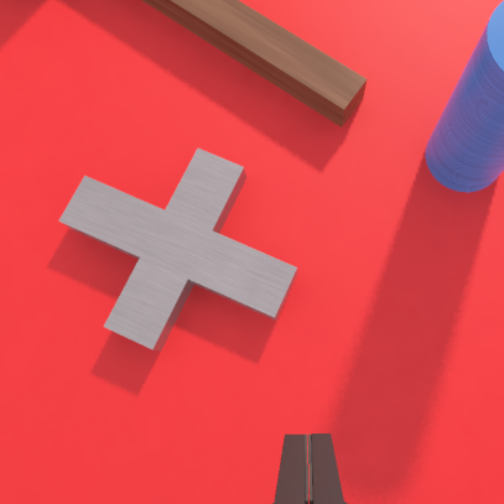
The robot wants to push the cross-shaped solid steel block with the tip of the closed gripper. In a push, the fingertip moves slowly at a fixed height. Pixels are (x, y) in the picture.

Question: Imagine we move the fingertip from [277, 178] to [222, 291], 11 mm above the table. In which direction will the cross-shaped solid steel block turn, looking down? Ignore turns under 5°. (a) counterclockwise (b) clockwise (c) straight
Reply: b
